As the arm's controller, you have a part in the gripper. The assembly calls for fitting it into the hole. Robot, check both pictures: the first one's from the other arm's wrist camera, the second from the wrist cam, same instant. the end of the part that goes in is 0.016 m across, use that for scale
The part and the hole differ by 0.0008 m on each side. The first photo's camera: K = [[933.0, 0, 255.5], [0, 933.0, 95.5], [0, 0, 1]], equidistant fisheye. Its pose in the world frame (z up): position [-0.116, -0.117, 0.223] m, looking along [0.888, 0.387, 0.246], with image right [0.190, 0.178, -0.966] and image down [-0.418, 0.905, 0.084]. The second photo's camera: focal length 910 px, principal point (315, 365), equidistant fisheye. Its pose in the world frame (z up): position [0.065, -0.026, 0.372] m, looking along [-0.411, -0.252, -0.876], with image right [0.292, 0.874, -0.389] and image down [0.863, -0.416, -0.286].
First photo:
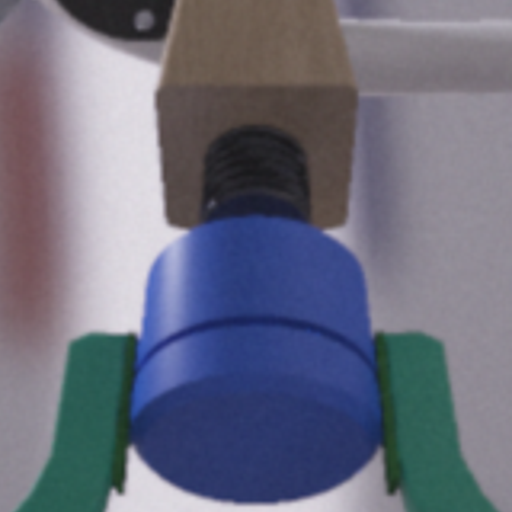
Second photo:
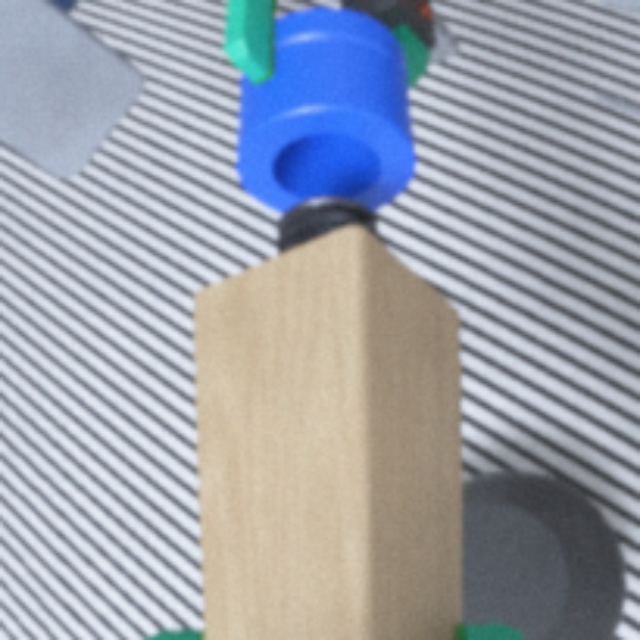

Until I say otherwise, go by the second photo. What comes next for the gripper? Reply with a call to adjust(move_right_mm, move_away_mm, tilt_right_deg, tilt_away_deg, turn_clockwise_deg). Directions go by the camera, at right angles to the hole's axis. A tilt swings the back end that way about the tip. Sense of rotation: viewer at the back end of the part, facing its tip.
adjust(0.0, 0.0, 0, 0, 0)

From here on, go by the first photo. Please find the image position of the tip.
(256, 231)

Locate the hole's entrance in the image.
(255, 292)

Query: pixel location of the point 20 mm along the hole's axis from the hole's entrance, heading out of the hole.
(255, 187)

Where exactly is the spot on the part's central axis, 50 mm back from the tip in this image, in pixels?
(255, 30)

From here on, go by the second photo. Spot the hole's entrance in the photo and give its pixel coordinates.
(326, 169)

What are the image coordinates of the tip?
(327, 224)

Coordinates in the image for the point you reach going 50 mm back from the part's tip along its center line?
(334, 543)

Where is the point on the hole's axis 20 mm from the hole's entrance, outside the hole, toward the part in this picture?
(328, 273)

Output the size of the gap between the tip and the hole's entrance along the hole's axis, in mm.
11.0 mm

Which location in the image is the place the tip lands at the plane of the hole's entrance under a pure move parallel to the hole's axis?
(326, 169)

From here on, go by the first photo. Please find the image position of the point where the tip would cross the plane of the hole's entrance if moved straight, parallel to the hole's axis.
(256, 292)
